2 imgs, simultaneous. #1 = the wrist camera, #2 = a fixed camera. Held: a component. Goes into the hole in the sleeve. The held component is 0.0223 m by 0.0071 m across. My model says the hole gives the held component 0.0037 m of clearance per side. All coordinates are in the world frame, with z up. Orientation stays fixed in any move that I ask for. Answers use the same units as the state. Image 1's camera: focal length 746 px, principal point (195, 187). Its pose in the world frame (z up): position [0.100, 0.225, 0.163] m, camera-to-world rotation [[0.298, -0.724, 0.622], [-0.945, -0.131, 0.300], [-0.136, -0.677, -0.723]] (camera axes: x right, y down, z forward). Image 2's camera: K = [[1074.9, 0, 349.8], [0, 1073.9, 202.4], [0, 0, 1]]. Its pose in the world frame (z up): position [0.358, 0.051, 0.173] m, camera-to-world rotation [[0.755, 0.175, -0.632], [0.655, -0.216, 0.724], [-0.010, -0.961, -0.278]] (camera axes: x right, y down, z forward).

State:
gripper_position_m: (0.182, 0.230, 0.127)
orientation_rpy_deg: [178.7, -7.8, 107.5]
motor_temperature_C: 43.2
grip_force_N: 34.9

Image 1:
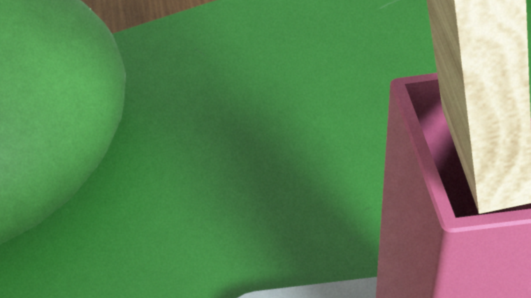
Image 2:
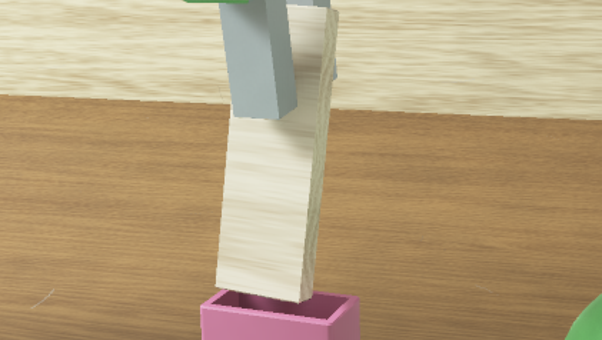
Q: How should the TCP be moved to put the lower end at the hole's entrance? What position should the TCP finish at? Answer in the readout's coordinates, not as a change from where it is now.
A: (0.186, 0.231, 0.126)
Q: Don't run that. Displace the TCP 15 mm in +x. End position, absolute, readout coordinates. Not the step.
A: (0.197, 0.230, 0.127)
